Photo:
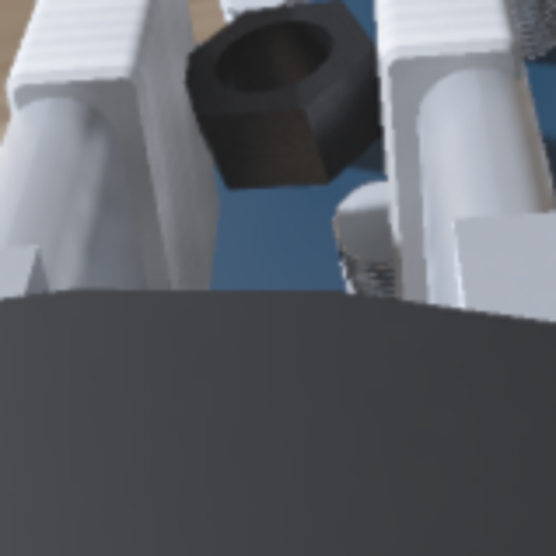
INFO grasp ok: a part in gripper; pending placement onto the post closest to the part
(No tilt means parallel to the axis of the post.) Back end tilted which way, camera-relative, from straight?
Away from the camera.

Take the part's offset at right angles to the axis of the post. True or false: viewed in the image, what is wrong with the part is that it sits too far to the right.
False

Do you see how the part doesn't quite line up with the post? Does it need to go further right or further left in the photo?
It needs to go further right.
